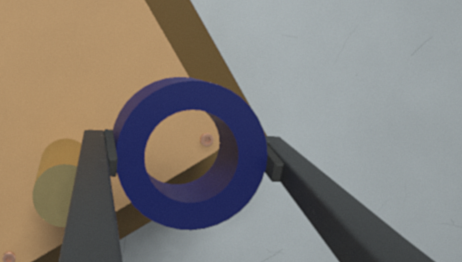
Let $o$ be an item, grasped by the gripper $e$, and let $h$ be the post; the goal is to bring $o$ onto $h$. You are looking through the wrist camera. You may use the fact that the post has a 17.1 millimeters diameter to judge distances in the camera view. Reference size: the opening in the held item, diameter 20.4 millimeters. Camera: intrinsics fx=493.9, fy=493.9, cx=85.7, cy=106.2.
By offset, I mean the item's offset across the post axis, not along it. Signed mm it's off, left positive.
-27.7 mm
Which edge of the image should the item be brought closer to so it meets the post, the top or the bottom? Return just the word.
bottom
